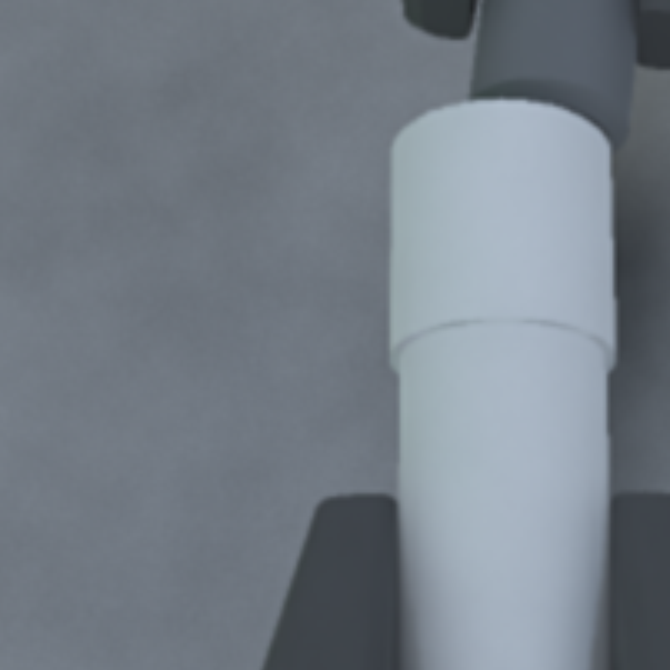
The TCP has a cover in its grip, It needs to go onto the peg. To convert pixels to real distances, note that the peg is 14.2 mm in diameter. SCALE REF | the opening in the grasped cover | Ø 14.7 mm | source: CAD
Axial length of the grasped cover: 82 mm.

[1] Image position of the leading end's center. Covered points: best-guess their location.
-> [501, 152]
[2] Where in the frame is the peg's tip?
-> [546, 139]
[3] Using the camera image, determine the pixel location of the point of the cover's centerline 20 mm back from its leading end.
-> [503, 376]
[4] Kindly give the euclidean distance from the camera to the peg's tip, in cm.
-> 15.1 cm
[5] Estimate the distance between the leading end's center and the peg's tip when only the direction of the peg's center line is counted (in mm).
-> 3.5
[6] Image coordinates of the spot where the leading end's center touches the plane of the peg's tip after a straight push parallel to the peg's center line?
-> [505, 116]
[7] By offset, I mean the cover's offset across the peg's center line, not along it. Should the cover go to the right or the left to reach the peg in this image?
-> The right
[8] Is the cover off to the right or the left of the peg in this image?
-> The left
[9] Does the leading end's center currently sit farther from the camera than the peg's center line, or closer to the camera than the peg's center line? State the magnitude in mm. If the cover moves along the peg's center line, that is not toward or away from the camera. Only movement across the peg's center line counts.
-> 2.9 mm closer
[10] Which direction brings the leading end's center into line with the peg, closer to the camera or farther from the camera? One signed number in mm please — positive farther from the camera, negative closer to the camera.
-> 2.9
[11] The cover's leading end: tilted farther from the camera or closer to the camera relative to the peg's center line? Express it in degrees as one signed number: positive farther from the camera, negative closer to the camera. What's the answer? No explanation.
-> -2
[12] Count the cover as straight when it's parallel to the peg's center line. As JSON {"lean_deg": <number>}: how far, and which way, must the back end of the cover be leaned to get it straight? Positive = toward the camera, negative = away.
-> {"lean_deg": 2}
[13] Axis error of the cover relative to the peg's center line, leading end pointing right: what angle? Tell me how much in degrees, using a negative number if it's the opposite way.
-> -7
